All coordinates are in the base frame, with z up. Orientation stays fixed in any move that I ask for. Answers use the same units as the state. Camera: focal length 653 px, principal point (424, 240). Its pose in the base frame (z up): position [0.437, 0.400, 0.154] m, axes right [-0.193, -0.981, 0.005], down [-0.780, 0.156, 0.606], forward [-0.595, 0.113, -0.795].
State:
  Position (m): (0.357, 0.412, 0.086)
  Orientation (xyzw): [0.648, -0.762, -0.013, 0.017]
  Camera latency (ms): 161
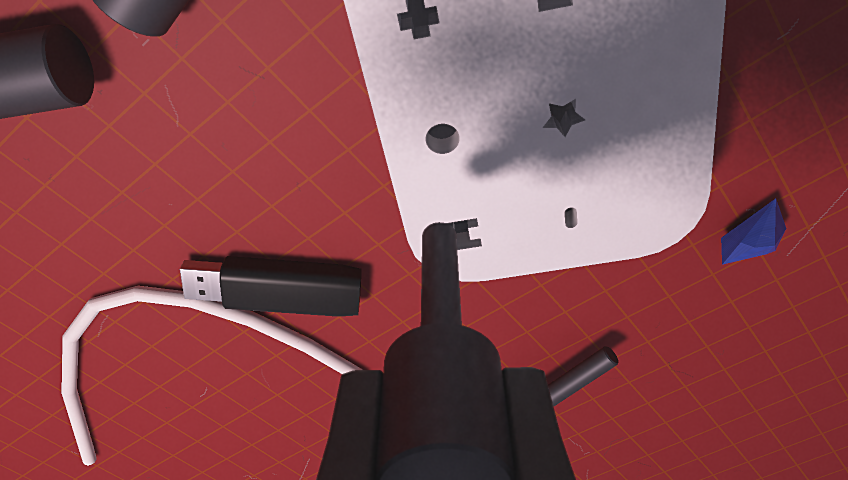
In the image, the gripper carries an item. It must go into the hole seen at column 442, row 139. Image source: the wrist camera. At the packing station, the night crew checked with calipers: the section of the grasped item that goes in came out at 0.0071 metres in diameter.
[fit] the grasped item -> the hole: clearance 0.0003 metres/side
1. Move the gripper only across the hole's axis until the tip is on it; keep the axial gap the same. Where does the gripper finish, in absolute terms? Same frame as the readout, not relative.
(0.367, 0.409, 0.086)

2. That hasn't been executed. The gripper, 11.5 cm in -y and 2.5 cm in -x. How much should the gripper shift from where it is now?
(-0.025, -0.115, 0.000)

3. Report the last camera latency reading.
161 ms
